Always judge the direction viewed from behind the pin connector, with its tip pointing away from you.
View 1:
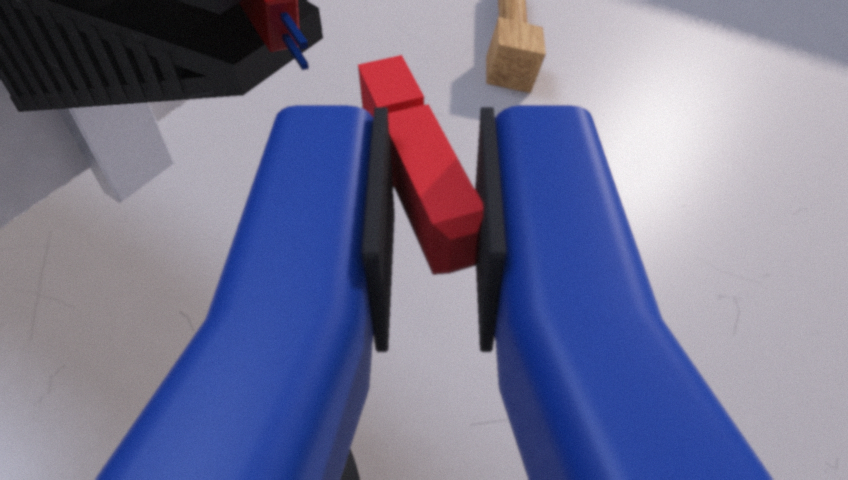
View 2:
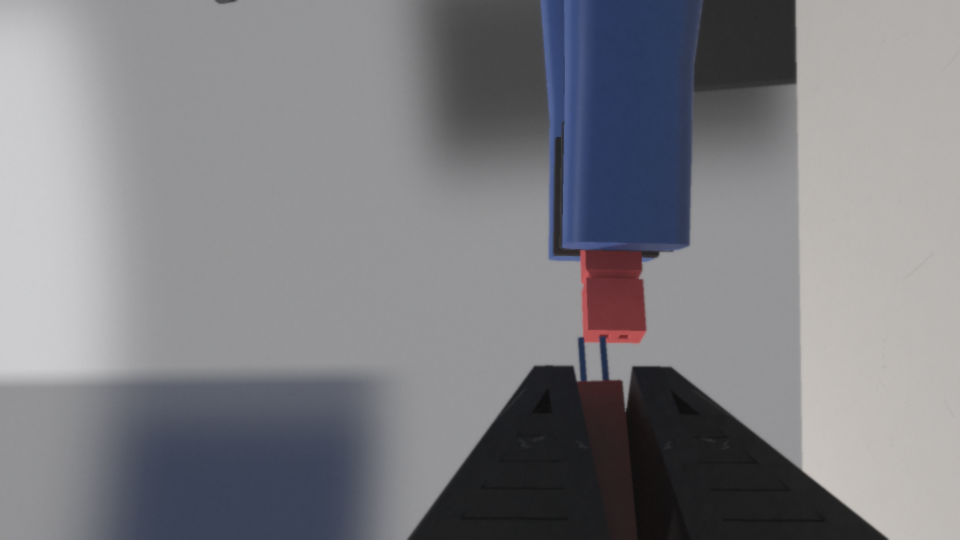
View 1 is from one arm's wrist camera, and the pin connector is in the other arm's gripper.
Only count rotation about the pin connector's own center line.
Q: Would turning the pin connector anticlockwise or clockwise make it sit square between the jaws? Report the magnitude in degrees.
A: 6 deg clockwise
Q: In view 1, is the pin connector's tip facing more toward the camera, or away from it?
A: Toward
